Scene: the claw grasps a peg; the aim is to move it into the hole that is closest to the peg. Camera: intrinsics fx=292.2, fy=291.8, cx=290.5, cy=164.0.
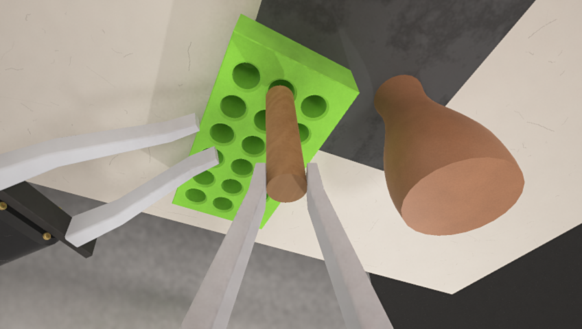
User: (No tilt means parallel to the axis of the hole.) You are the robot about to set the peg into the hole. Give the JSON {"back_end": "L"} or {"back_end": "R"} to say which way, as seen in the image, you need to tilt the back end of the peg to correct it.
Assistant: {"back_end": "L"}
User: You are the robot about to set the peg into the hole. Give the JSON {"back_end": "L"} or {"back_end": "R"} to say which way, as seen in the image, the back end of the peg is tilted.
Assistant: {"back_end": "R"}
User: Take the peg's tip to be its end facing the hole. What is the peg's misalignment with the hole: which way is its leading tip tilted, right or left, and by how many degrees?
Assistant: Left, 3 degrees
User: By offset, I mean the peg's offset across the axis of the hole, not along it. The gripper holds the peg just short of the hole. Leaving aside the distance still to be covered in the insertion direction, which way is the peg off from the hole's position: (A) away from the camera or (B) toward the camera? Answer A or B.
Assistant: B
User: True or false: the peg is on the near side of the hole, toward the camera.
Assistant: True
